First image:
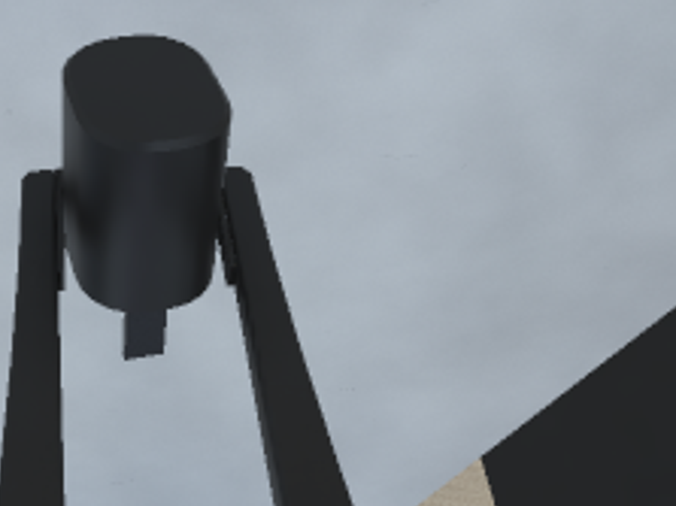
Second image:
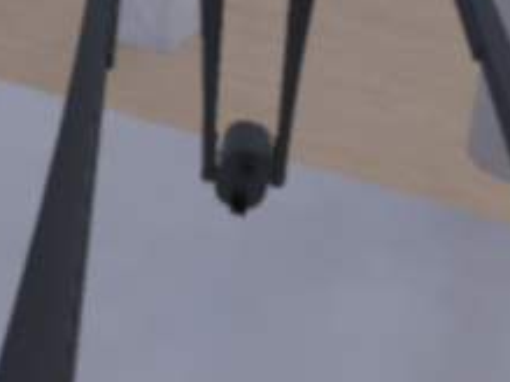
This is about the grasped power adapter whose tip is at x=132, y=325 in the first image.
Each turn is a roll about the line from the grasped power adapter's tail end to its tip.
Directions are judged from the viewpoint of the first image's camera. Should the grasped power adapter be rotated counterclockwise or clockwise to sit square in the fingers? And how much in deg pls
clockwise, 11 degrees
